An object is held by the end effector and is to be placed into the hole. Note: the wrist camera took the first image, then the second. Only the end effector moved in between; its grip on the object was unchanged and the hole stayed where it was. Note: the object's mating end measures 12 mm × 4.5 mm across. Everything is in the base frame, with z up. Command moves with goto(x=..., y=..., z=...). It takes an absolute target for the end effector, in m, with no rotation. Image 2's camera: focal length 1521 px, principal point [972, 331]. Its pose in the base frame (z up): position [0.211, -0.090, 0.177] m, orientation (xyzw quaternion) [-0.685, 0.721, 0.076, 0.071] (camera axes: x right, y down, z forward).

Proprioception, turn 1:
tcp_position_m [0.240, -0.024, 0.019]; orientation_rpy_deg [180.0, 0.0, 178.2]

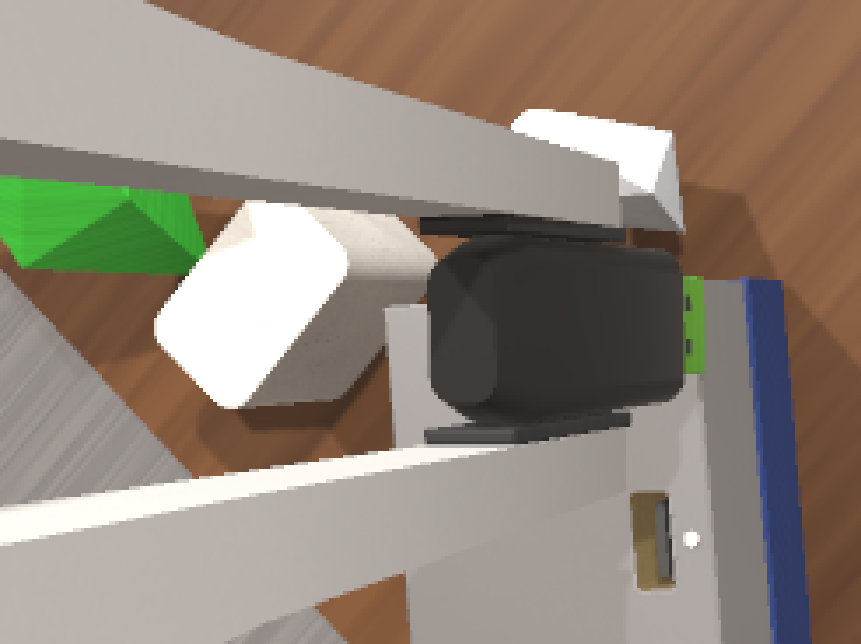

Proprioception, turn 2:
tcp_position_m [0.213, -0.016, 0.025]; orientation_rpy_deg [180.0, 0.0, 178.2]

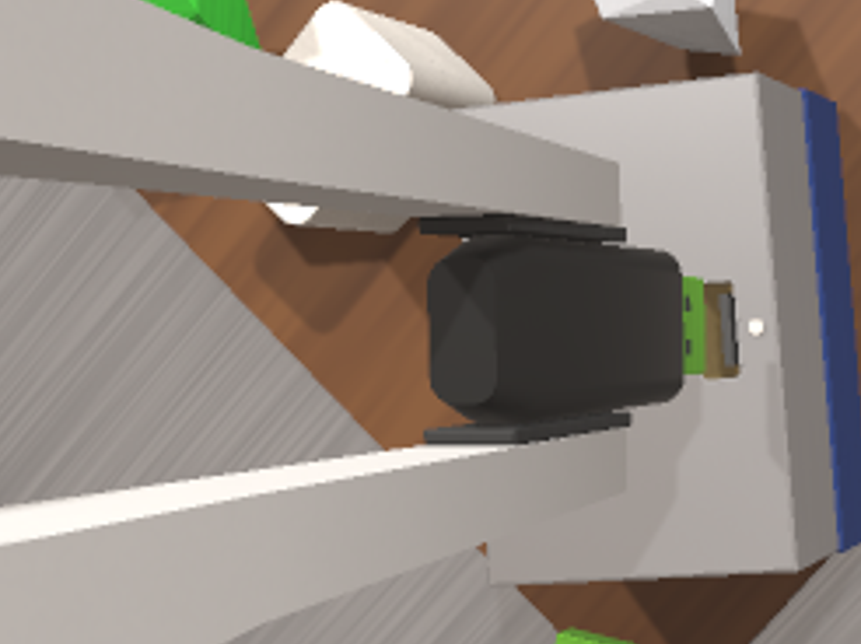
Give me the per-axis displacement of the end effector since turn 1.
[-0.027, 0.008, 0.006]

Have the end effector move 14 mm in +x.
goto(x=0.227, y=-0.016, z=0.025)

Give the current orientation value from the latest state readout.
[180.0, 0.0, 178.2]

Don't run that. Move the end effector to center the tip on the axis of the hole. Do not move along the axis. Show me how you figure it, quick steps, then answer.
Now at [0.213, -0.016, 0.025]
Move by [-0.001, 0.000, 0.000]
x: 0.213 - 0.001 = 0.212
y: -0.016 + 0.000 = -0.016
z: 0.025 + 0.000 = 0.025
Answer: goto(x=0.212, y=-0.016, z=0.025)
